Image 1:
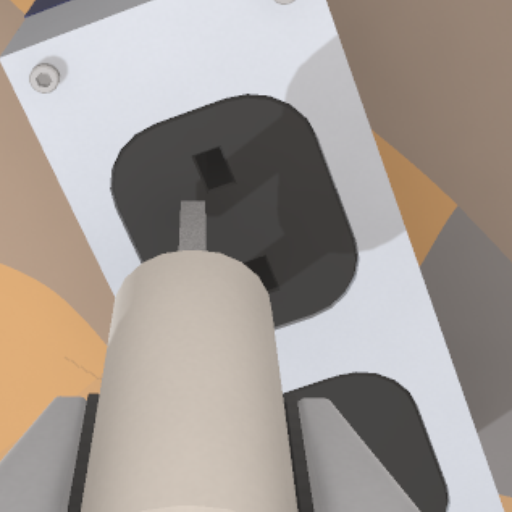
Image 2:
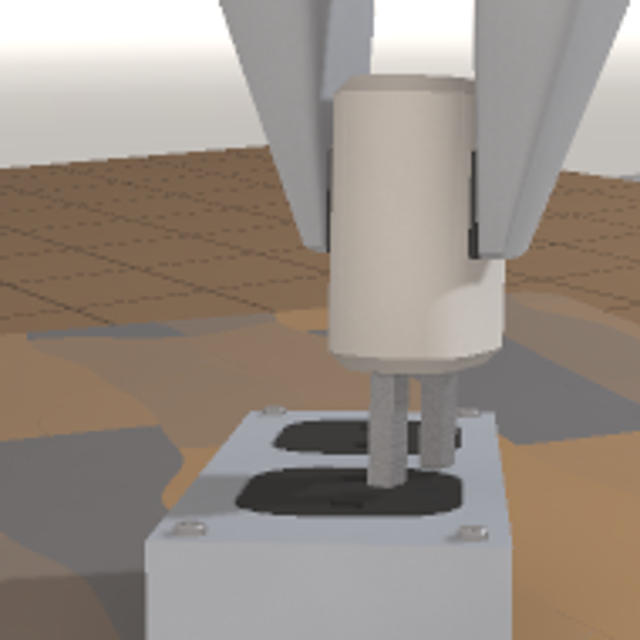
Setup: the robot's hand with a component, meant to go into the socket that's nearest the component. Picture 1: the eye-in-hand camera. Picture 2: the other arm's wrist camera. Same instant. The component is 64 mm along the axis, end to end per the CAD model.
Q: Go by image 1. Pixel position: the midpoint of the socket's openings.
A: [237, 224]

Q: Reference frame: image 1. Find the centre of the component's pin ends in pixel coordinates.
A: [194, 273]

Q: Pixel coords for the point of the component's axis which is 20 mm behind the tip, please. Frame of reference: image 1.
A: [193, 355]

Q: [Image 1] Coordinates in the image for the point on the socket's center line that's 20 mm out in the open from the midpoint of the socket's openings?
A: [245, 297]

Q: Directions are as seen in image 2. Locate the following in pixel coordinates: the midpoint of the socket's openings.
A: [351, 490]

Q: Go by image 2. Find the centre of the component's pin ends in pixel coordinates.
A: [412, 476]

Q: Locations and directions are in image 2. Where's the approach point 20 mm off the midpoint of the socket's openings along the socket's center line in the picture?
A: [351, 366]

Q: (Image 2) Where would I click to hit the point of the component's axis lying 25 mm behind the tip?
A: [417, 323]

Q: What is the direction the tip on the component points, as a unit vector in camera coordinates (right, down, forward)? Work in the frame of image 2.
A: [-0.02, 0.99, 0.10]

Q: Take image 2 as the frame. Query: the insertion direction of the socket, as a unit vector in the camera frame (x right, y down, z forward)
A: [0.00, 0.99, 0.11]

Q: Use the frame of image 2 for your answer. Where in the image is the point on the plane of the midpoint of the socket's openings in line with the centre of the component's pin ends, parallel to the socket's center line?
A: [412, 485]

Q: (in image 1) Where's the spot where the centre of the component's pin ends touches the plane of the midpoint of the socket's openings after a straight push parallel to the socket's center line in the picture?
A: [194, 268]

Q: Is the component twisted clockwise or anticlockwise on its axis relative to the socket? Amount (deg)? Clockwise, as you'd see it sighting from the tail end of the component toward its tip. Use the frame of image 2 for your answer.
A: Clockwise, 20°

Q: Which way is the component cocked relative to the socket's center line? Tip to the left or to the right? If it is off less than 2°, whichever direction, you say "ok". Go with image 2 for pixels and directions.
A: ok

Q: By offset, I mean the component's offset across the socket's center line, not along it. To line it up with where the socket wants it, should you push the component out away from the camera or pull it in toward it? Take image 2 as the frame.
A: Pull in

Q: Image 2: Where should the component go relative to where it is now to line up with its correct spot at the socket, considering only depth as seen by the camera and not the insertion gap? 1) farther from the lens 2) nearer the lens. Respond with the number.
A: 2

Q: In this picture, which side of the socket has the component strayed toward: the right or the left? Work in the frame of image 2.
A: It has strayed toward the right.

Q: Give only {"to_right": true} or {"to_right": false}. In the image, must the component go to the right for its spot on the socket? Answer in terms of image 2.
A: {"to_right": false}

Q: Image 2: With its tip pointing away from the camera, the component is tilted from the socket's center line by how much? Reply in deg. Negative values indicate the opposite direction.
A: -1

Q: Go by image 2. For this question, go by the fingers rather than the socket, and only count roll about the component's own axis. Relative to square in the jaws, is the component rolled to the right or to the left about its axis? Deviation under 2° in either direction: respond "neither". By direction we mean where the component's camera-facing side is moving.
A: neither

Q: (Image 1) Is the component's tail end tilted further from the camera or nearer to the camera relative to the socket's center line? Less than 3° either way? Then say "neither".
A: neither
